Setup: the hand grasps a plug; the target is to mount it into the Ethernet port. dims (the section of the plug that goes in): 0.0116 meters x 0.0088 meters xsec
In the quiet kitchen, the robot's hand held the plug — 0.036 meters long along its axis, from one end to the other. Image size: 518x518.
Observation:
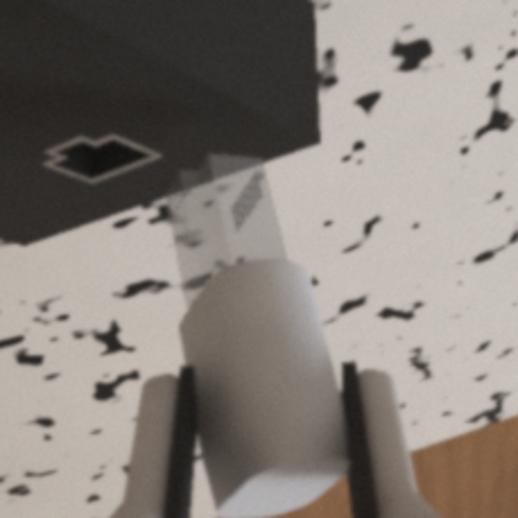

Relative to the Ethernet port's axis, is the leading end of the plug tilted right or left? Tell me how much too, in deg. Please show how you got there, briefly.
Leading end at [216, 184]
30 mm back along its center line: [270, 431]
If it were straight, that would be at [216, 450]
The difference has a component of 49.0 px right
At about 9.79 px/mm, that's 49.0 / 9.79 = 5.0 mm
Its tail end leans asin(5.0 / 30) = 10° that way, so its leading end points left
Final answer: 10° left

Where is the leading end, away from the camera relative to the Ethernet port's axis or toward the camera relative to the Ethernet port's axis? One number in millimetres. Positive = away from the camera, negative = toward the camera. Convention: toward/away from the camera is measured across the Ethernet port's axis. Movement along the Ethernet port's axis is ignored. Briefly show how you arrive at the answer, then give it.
Leading end at [216, 184], Ethernet port at [102, 159]
Gap along the axis ≈ 8.7 mm
Pushed straight in, it lands at [217, 116]
Its miss has a component of 46.9 px toward the camera
Scale that way ≈ 3.38 px/mm
Offset = 46.9 / 3.38 = 13.9 mm
Final answer: -13.9

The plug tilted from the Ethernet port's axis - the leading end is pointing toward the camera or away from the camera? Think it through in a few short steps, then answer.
If it were straight, the plug would be seen about 68° from end-on
It's seen about 57° from end-on
Its tail end leans 68 - 57 = 11° toward the camera, so its leading end points away from the camera
Final answer: Away

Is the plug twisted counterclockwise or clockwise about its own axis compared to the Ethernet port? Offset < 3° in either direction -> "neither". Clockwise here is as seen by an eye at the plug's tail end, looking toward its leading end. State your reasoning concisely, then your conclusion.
Across its leading end, its midline runs from [181, 181] to [251, 186]
Matched to the Ethernet port, that would run from [190, 172] to [242, 195]
So it's rolled about 25° counterclockwise
Final answer: Counterclockwise

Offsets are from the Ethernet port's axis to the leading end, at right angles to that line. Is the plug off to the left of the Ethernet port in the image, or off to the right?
It's off to the right.

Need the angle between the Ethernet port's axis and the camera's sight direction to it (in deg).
66

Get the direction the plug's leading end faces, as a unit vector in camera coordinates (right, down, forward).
[-0.22, -0.82, 0.53]

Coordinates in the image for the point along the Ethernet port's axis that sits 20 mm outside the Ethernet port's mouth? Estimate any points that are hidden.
[94, 309]
